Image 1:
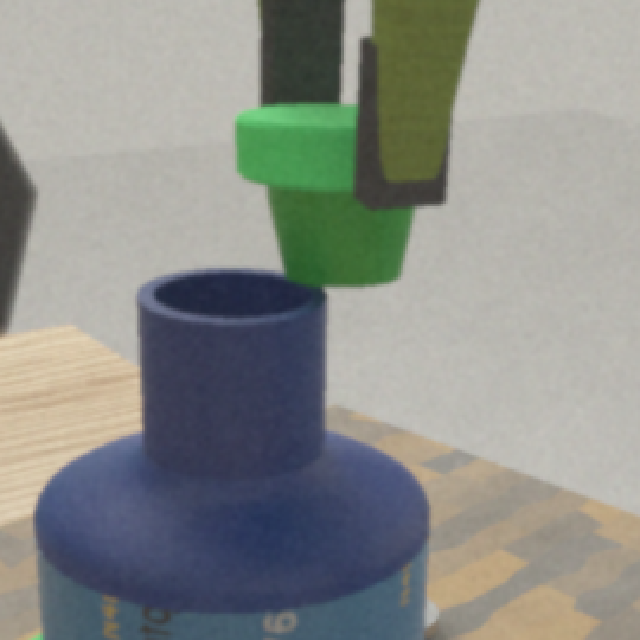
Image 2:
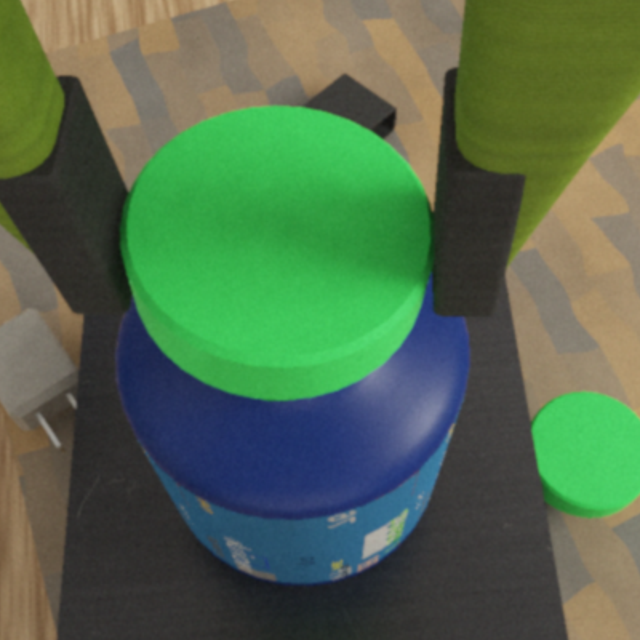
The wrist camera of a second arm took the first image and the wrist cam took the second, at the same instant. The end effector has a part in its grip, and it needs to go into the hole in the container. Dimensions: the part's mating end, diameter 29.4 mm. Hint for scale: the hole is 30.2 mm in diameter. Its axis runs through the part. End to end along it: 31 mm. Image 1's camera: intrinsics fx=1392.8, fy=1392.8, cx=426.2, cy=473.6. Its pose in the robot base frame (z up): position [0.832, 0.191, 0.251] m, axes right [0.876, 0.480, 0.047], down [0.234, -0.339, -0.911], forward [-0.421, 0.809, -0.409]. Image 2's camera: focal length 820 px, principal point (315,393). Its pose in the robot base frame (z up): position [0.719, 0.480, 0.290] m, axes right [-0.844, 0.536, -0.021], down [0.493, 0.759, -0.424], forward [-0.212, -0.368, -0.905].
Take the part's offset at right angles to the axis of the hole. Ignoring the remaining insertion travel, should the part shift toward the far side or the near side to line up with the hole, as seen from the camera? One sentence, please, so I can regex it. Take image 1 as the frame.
It should shift toward the near side.

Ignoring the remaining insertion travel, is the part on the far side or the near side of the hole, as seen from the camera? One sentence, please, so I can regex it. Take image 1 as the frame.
It is on the far side.

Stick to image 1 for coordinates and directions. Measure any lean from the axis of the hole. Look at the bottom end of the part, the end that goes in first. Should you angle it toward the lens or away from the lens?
away
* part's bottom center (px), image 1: (342,275)
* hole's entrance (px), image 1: (233,293)
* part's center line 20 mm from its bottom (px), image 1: (342,173)
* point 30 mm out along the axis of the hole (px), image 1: (231,135)
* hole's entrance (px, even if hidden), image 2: (280,225)
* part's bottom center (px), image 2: (278,336)
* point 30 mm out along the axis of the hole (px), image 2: (267,98)
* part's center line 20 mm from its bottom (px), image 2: (279,268)
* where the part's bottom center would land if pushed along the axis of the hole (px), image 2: (278,340)
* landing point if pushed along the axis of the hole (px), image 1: (342,281)

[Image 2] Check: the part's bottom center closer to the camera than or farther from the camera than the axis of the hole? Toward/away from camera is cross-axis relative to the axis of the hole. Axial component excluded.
closer

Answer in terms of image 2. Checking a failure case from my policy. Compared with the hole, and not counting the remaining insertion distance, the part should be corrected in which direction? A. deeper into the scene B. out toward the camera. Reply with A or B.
A
